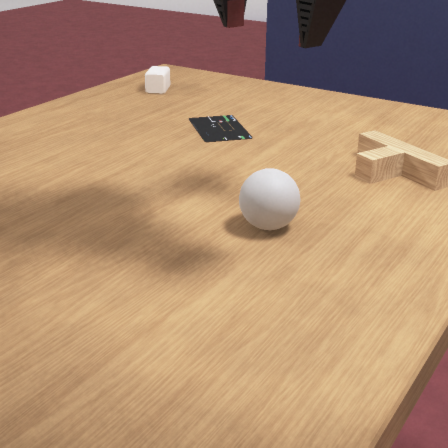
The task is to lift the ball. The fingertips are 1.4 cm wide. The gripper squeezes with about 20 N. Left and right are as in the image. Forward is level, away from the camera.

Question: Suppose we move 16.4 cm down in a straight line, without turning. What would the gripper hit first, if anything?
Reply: The table
